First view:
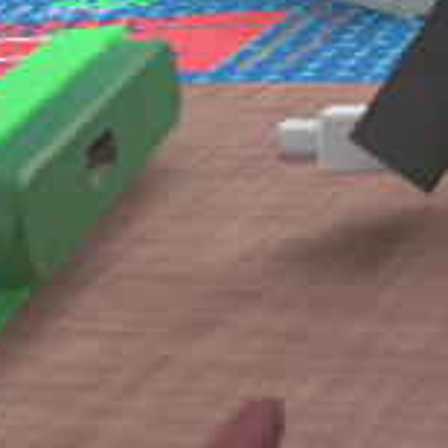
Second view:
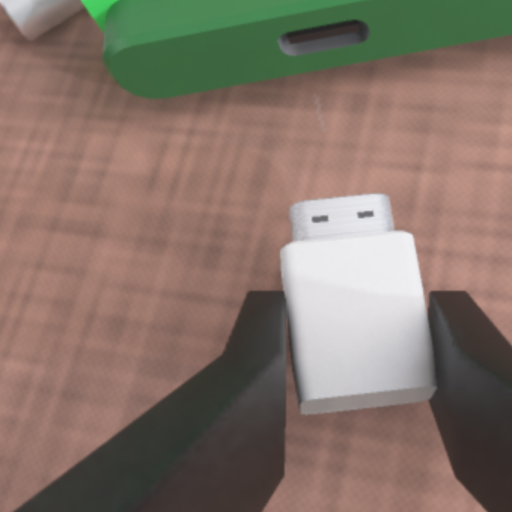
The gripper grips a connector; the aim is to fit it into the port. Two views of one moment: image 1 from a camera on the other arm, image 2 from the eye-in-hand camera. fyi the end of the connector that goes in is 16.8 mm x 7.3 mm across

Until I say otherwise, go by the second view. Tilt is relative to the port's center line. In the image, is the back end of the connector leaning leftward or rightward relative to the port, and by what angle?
Rightward, 3°

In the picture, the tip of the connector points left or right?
left

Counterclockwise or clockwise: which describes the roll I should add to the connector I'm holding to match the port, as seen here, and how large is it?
Counterclockwise, 14°.

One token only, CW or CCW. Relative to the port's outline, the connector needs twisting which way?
CCW

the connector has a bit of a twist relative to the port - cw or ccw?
cw

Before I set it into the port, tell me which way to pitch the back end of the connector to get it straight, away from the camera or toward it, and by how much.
Toward the camera by 4°

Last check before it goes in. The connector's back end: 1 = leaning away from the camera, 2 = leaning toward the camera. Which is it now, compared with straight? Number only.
1

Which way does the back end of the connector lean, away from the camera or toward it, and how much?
Away from the camera, 4 degrees.
